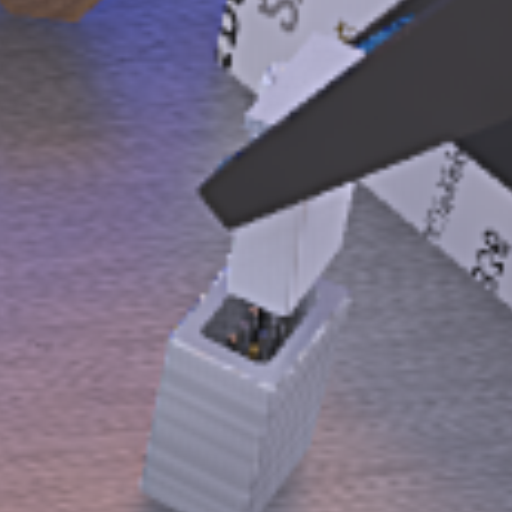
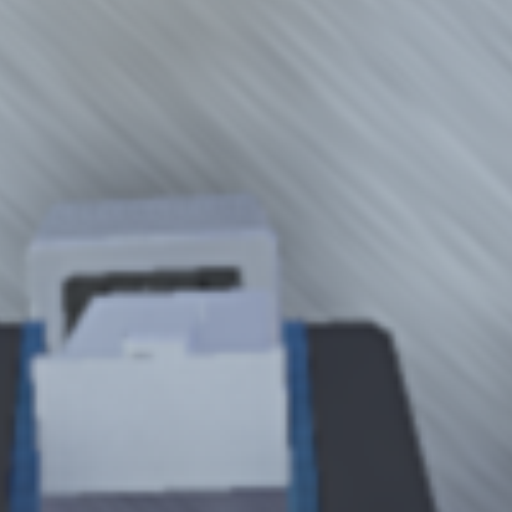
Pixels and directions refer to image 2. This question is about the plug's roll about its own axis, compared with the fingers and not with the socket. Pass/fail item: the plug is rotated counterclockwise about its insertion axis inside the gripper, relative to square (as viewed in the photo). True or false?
True

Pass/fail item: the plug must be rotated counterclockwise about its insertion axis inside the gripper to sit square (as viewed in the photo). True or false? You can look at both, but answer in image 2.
False

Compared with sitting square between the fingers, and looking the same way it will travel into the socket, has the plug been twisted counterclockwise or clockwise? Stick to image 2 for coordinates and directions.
counterclockwise

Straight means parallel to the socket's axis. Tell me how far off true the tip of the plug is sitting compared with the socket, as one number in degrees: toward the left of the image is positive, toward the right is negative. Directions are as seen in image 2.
-3°

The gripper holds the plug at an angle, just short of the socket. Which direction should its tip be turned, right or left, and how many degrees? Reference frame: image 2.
Left, 3 degrees

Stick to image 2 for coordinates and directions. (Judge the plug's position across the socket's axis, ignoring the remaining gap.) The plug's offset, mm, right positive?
2 mm
